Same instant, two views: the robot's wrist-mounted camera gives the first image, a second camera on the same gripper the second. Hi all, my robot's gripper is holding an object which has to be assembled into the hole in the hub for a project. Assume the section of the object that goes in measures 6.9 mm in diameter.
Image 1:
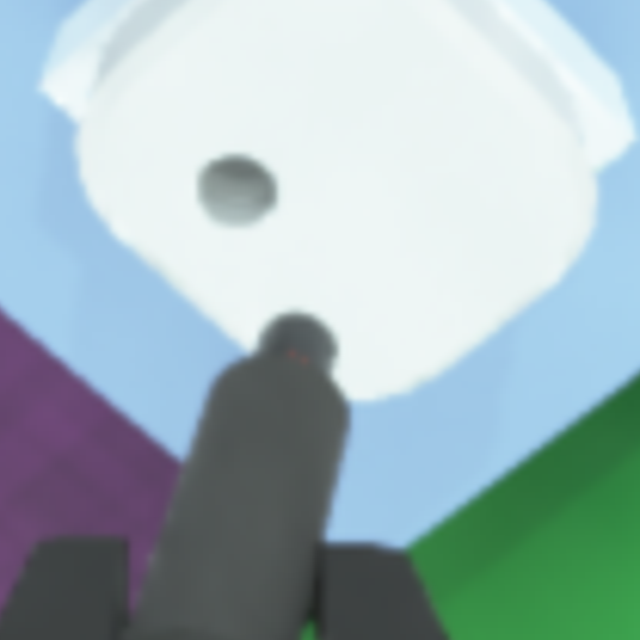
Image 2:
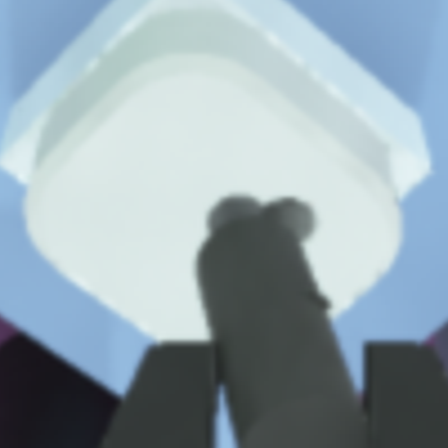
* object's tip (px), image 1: [298, 343]
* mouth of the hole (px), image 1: [236, 193]
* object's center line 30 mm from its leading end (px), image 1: [232, 574]
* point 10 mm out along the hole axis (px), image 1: [229, 248]
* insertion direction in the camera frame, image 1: [-0.03, -0.38, 0.92]
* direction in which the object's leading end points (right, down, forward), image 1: [0.11, -0.42, 0.90]
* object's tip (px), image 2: [236, 219]
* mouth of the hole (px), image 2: [287, 223]
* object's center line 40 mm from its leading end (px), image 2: [302, 437]
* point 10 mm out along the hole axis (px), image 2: [290, 269]
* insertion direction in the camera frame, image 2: [-0.05, -0.59, 0.81]
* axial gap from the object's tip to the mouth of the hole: 11.6 mm
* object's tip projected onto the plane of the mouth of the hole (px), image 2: [236, 167]
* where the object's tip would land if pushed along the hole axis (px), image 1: [301, 275]
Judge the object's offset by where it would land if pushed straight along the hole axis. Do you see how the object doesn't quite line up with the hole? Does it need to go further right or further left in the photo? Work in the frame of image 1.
It needs to go further left.
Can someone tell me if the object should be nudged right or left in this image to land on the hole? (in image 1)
It should be nudged left.
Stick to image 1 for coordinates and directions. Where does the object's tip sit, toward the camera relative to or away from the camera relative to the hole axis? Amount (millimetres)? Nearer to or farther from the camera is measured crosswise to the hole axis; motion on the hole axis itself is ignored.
away, 7.8 mm
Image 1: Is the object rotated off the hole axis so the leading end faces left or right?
right
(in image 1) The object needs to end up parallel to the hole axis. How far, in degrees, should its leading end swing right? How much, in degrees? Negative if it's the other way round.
-8
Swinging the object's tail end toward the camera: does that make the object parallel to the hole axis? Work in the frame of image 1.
yes
